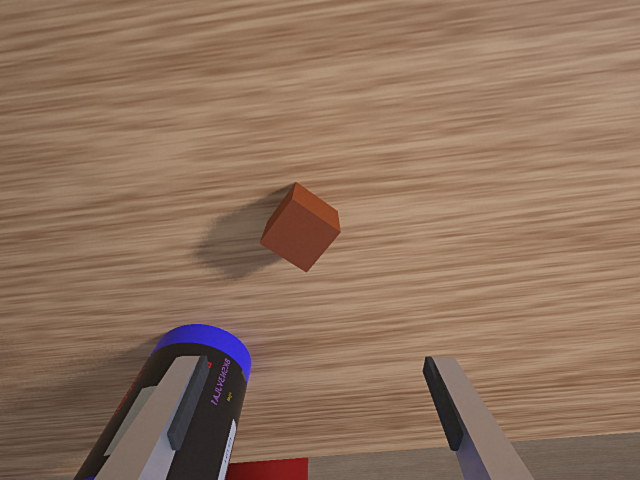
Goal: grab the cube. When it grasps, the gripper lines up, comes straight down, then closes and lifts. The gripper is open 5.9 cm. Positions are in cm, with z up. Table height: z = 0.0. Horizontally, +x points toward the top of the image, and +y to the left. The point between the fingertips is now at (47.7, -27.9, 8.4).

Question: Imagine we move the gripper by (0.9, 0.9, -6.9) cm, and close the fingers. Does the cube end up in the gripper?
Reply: Yes.

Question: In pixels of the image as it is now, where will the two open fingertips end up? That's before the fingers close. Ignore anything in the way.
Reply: (233, 230) and (363, 231)

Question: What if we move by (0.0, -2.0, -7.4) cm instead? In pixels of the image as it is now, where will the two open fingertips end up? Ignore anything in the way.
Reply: (297, 241) and (419, 242)

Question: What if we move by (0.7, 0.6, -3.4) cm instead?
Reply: (217, 273) and (381, 274)
